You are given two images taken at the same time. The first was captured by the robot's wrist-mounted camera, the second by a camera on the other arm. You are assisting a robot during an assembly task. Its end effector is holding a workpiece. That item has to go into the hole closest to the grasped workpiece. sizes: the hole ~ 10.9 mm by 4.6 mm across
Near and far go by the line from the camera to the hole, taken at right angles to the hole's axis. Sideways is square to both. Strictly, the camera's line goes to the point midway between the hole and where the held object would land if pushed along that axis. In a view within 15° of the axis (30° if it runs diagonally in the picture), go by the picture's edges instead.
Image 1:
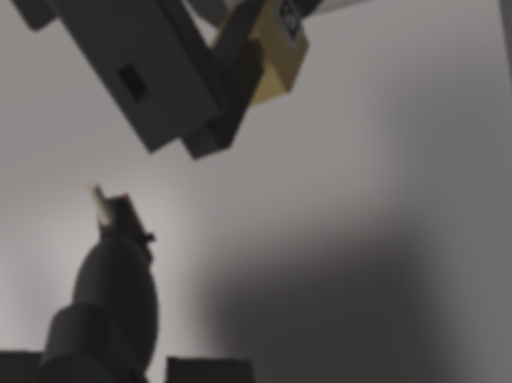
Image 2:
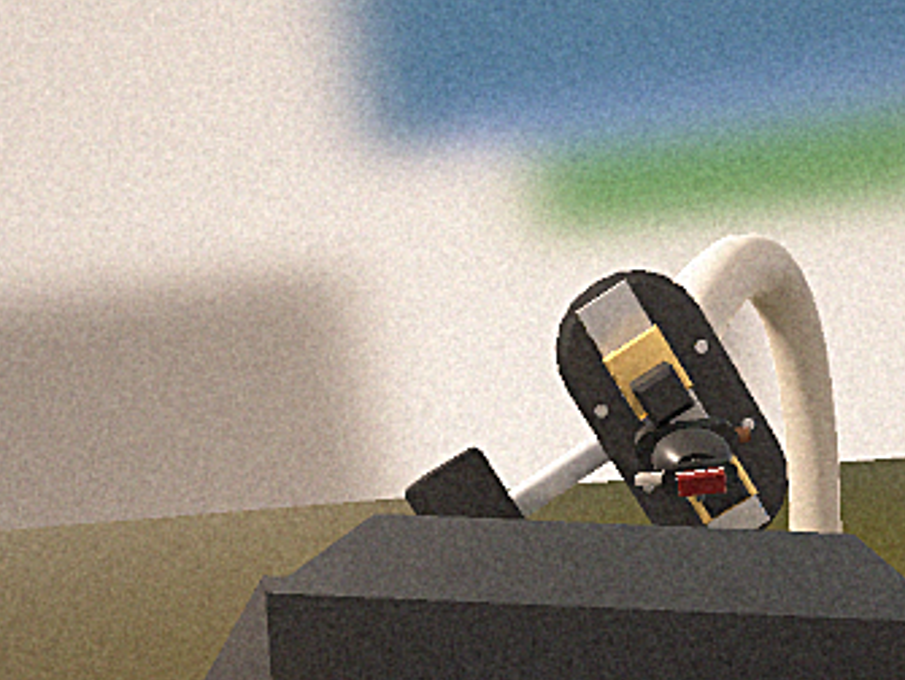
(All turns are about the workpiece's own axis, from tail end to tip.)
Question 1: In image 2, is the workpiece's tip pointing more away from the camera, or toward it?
toward

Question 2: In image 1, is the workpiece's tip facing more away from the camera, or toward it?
away

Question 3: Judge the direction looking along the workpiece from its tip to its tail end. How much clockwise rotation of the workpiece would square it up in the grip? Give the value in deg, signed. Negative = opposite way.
-26
